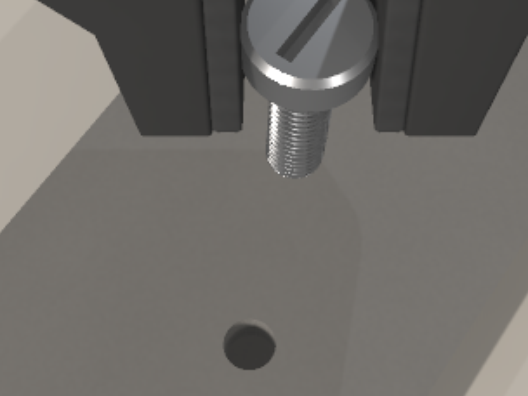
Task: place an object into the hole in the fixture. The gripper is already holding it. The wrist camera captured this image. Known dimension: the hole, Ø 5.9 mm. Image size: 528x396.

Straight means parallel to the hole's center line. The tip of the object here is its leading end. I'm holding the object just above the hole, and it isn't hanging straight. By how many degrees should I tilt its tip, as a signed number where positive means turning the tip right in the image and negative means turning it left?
2°
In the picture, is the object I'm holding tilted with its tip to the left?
Yes
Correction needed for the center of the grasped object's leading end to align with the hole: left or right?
left
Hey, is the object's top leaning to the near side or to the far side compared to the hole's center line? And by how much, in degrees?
0°
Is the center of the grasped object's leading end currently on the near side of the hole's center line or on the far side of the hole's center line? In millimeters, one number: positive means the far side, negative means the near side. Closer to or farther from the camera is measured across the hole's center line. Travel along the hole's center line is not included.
8.5
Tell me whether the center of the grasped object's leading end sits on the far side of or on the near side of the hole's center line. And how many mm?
far side, 8.5 mm
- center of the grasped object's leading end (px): [294, 153]
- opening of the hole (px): [249, 344]
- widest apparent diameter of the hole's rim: 53 px
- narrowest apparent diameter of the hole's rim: 51 px
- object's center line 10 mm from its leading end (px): [301, 95]
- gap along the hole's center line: 30.3 mm
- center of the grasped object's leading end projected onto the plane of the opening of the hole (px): [291, 271]
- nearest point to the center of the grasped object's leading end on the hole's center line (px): [238, 248]
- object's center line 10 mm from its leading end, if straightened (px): [296, 95]
